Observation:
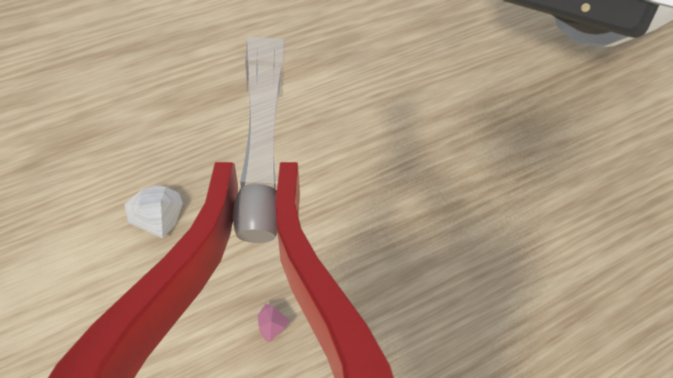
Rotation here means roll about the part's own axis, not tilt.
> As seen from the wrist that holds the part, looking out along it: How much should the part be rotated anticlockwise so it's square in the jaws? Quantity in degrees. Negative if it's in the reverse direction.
6
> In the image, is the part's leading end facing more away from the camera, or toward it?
away
